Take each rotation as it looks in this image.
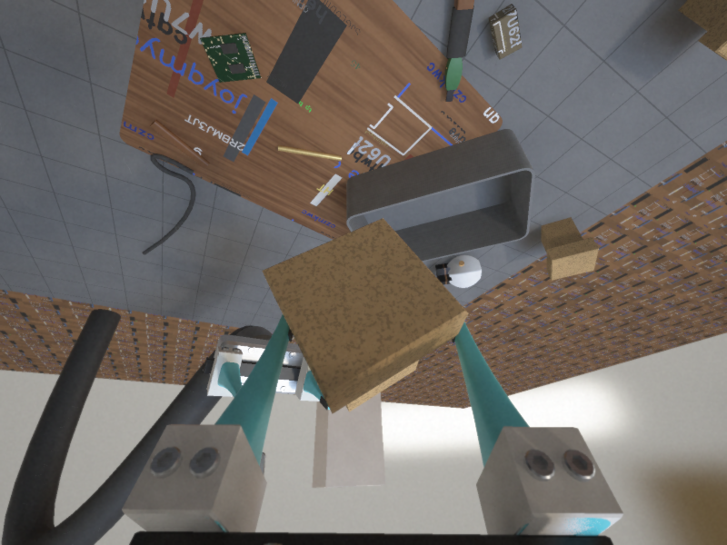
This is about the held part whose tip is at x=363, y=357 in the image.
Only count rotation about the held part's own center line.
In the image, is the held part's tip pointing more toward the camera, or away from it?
away
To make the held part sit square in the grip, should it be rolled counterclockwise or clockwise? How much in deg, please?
clockwise, 31.6 degrees
